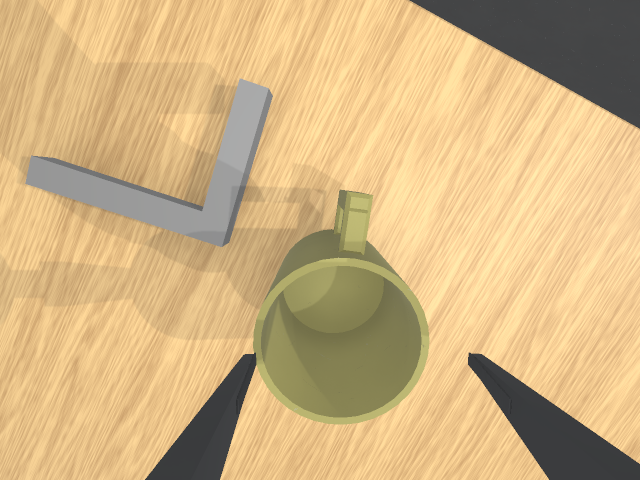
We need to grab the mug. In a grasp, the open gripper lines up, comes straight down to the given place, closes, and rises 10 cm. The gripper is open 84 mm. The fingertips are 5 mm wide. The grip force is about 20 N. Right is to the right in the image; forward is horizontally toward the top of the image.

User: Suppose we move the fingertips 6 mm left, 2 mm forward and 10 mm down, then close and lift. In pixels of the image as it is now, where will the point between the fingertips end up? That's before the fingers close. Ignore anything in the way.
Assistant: (345, 342)

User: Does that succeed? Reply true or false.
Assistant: false
